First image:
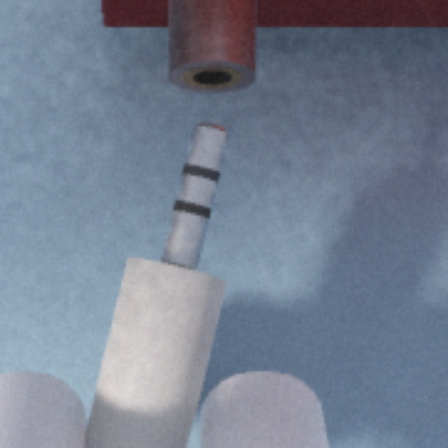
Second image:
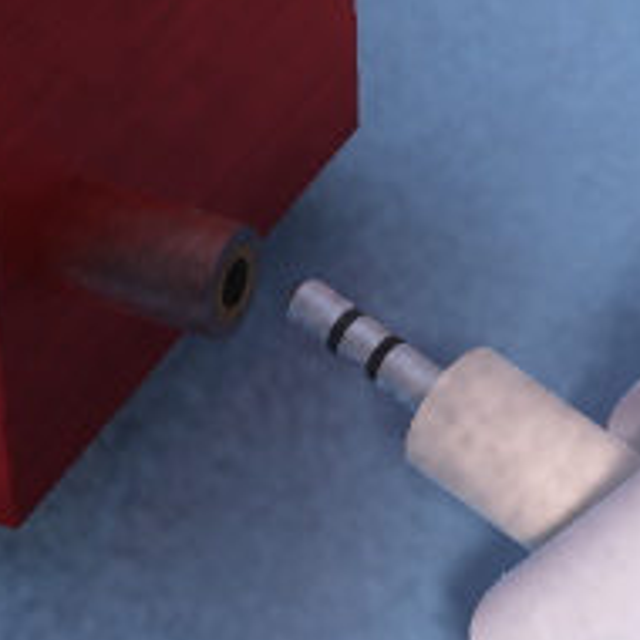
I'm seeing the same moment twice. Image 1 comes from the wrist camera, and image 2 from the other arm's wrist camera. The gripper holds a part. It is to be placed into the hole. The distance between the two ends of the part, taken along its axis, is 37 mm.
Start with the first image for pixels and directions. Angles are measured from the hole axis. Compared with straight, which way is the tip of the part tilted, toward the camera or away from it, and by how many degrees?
Toward the camera, 11°
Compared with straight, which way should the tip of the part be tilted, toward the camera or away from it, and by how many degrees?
Away from the camera, 11°
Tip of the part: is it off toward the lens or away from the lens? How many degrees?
Toward the lens, 11°
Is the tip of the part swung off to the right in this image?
Yes.
